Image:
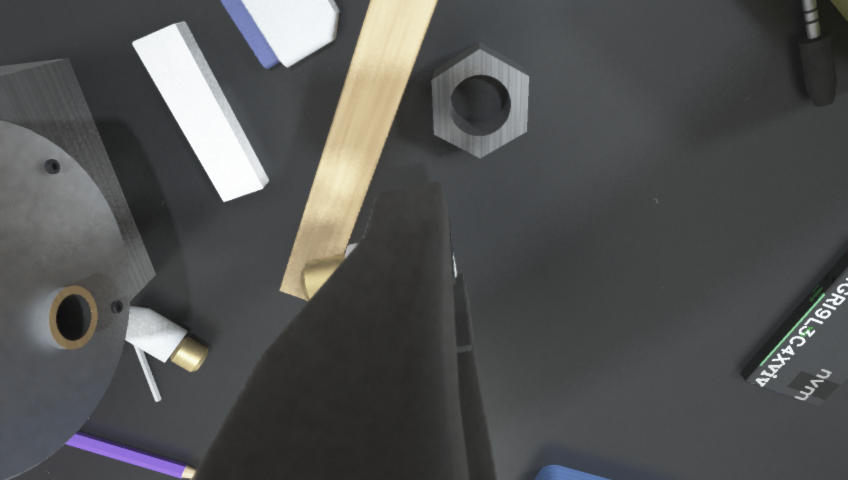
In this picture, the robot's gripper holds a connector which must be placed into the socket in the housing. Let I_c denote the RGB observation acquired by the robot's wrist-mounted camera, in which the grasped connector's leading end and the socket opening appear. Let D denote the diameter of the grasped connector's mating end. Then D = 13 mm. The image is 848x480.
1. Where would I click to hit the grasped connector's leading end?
(306, 284)

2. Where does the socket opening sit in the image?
(74, 317)

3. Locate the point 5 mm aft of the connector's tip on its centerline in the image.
(324, 281)

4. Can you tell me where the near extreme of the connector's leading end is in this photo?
(301, 284)

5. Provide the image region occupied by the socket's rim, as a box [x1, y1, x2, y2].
[55, 293, 91, 340]

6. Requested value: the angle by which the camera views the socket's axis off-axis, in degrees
50°

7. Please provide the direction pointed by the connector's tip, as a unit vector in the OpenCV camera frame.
[-0.97, 0.20, 0.11]

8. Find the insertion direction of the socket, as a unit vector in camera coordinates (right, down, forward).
[-0.99, 0.07, 0.11]

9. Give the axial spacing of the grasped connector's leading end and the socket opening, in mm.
70.2 mm

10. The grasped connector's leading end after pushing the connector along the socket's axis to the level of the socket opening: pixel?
(73, 298)

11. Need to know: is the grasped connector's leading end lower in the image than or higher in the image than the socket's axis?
Higher

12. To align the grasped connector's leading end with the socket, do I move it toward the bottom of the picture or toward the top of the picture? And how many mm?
Down, 5.4 mm

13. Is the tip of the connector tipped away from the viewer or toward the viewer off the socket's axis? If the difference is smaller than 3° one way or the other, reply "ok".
ok

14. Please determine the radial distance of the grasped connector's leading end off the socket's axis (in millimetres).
5.4 mm
